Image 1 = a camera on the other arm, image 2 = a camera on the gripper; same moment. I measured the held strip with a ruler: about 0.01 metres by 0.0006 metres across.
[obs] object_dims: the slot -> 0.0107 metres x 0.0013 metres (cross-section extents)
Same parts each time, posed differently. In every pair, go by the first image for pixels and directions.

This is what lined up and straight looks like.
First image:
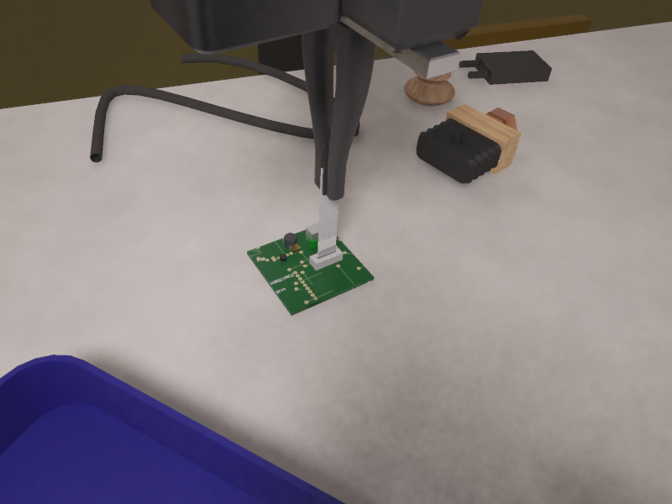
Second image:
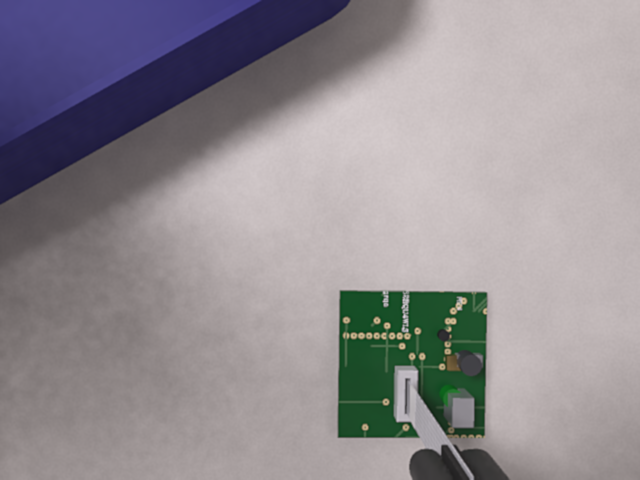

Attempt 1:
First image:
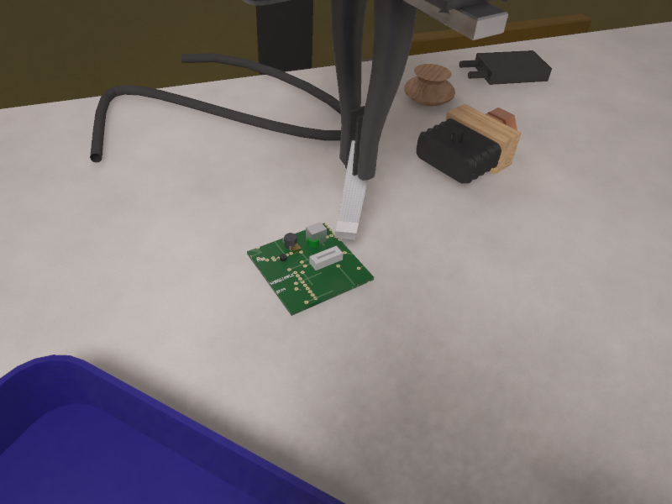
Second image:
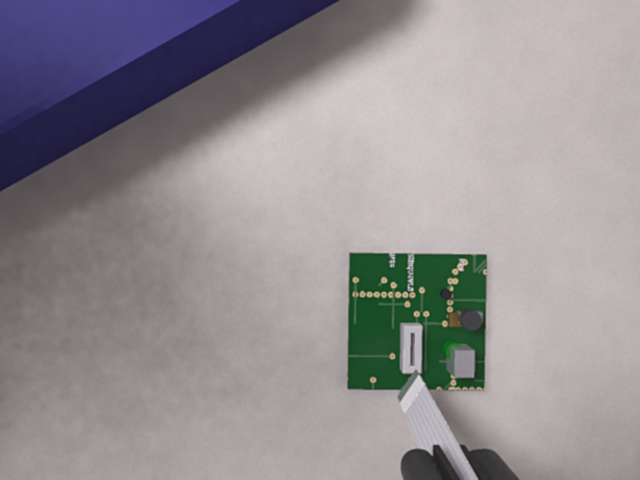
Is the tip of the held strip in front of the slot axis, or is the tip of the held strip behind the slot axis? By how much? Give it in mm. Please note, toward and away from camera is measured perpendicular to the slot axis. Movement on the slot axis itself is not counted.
behind, 0.8 mm
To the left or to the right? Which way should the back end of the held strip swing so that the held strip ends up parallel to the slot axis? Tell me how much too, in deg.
left, 5°
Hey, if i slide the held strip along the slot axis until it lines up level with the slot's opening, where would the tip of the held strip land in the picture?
[343, 254]
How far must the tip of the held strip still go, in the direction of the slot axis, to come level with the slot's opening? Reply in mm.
10.5 mm

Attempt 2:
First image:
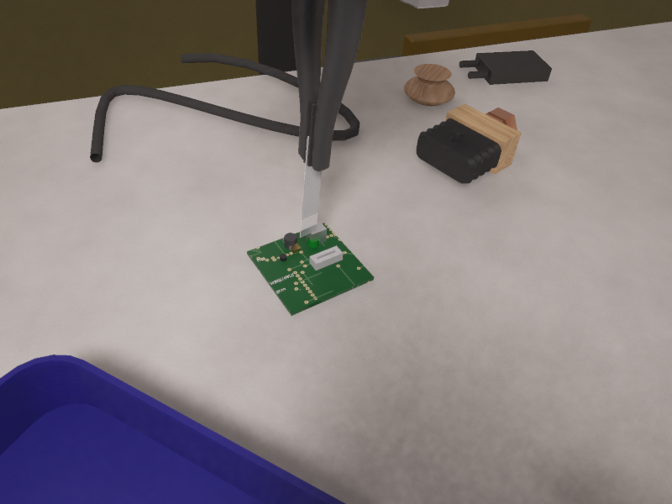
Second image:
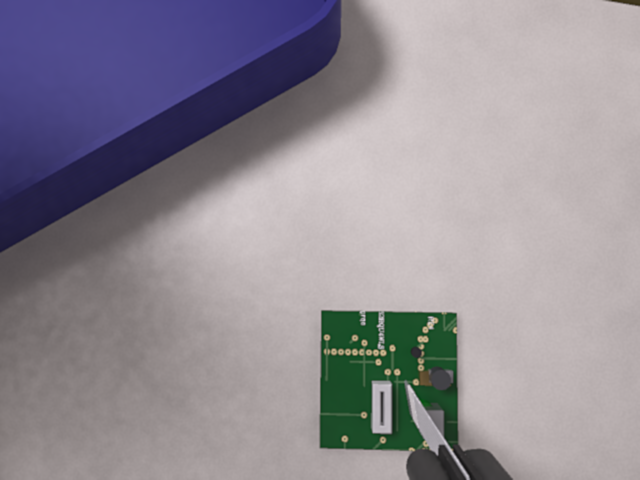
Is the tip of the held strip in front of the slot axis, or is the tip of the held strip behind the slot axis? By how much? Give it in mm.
behind, 1.8 mm
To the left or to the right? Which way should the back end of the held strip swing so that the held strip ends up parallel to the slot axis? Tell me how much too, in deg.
left, 3°
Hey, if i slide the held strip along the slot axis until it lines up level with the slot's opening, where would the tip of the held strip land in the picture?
[307, 250]
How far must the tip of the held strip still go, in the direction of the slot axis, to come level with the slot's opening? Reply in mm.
11.3 mm
